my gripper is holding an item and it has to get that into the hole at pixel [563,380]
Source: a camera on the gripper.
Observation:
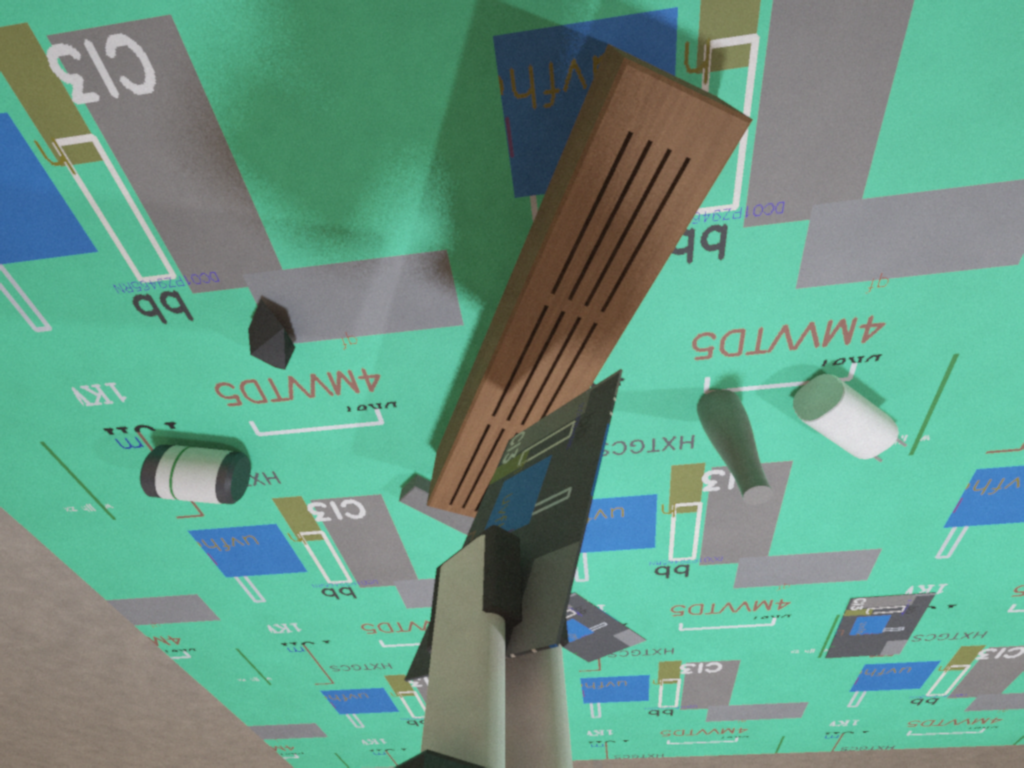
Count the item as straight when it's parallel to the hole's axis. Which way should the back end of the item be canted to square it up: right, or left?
It should be canted right.
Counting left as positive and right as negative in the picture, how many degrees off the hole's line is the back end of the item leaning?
16°
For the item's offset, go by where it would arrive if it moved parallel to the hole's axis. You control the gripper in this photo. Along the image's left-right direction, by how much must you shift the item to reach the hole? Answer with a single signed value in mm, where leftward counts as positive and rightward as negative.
-2 mm
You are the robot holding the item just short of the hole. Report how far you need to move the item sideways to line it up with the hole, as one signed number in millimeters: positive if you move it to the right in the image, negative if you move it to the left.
+2 mm
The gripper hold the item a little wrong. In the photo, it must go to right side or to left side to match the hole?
Right side
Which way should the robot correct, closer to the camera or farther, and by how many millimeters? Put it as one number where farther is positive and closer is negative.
+8 mm
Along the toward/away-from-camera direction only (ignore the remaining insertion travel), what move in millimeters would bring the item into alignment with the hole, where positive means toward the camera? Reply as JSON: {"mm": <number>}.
{"mm": -8}
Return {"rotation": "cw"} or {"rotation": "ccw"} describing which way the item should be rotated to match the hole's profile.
{"rotation": "ccw"}
